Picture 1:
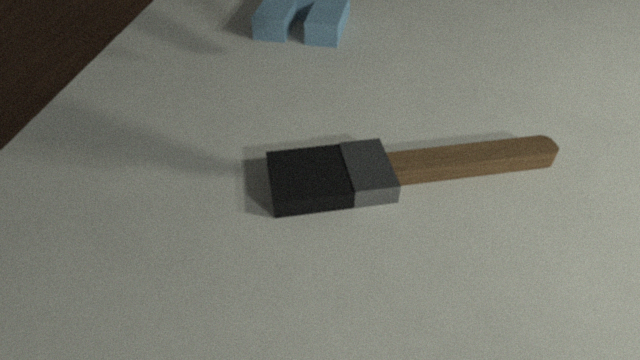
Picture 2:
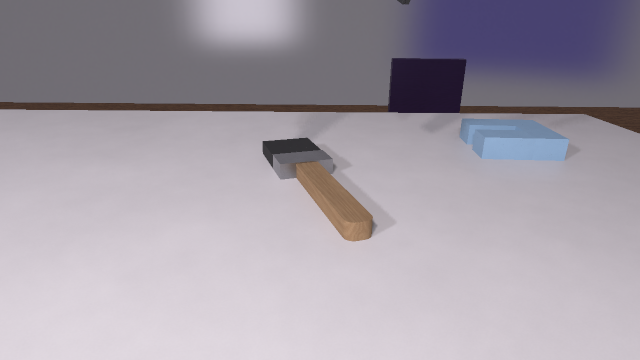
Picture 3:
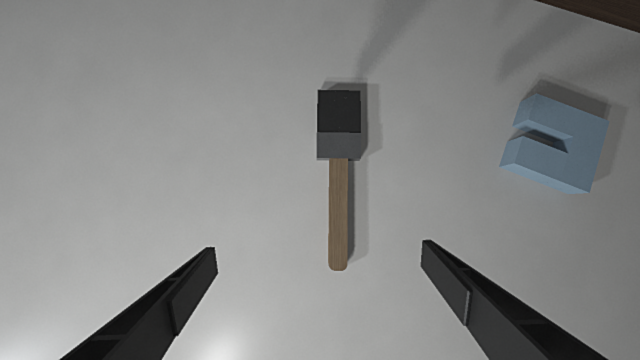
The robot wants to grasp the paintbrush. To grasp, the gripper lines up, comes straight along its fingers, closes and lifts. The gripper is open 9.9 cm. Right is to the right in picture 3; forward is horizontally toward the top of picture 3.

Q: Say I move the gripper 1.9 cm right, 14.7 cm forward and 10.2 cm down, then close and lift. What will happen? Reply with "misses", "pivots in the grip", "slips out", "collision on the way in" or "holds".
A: misses

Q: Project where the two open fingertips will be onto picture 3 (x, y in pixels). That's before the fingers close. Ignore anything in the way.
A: (287, 81) and (389, 78)

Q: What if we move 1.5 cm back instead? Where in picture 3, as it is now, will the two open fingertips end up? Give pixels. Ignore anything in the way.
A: (215, 292) and (422, 284)

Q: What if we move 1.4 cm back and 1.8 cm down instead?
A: (229, 279) and (408, 273)

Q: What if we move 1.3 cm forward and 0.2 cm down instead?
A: (219, 232) and (418, 226)

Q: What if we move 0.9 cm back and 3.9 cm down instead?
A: (241, 262) and (396, 257)

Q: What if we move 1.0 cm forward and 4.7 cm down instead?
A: (245, 230) and (391, 225)

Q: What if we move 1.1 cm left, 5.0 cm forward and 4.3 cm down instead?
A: (230, 171) and (376, 167)

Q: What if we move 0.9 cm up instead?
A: (209, 263) and (428, 256)
